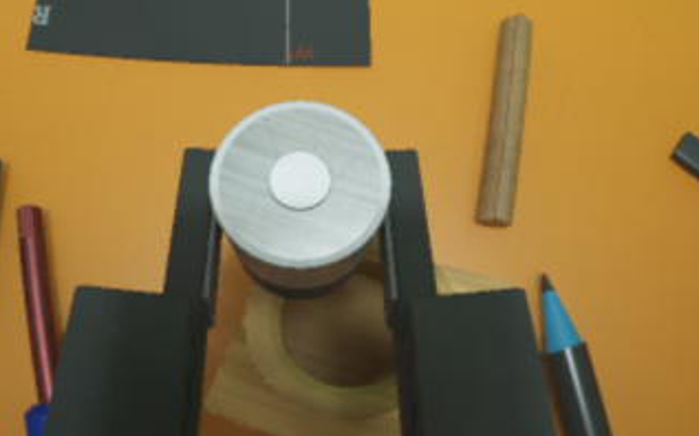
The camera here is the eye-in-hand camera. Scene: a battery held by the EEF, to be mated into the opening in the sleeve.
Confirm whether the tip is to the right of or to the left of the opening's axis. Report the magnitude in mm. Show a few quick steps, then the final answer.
Tip at x=300, y=239, opening at x=351, y=321
Gap along the axis ≈ 2.9 mm
Pushed straight in, it lands at x=300, y=241
Its miss has a component of 50.4 px to the left
Scale that way ≈ 5.0 px/mm
Offset = 50.4 / 5.0 = 10.1 mm
Answer: 10.1 mm left
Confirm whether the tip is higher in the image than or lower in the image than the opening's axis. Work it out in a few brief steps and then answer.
Tip at x=300, y=239, opening at x=351, y=321
Gap along the axis ≈ 2.9 mm
Pushed straight in, it lands at x=300, y=241
Its miss has a component of 80.4 px toward the top of the picture
Scale that way ≈ 4.61 px/mm
Offset = 80.4 / 4.61 = 17.4 mm
Answer: Higher
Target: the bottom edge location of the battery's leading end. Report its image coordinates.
x=300, y=300
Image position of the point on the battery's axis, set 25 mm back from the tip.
x=300, y=215
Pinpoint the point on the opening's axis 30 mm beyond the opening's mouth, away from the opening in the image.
x=362, y=311
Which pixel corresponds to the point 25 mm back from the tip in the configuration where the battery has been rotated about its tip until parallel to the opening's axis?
x=300, y=216
